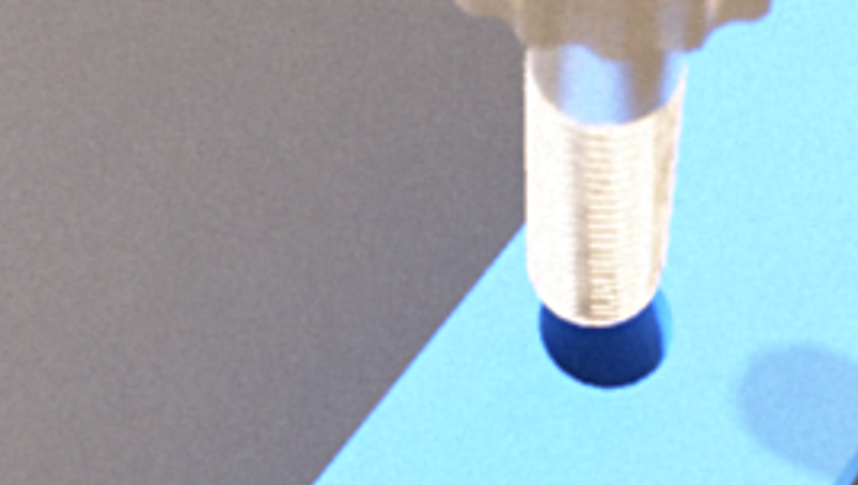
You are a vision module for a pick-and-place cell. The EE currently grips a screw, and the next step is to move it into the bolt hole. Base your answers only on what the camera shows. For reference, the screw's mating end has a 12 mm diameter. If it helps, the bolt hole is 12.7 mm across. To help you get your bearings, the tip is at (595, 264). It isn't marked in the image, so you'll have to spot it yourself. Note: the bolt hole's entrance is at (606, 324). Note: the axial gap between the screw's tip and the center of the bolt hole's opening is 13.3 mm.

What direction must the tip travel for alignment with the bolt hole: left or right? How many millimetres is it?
2 mm right
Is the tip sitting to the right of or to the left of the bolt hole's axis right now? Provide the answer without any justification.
left
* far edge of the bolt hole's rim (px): (621, 262)
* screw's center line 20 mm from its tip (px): (600, 171)
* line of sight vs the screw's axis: 22 degrees
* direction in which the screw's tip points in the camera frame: [0.00, 0.50, 0.87]
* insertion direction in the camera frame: [-0.07, 0.50, 0.86]
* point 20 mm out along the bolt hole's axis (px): (628, 240)
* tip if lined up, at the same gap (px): (620, 270)
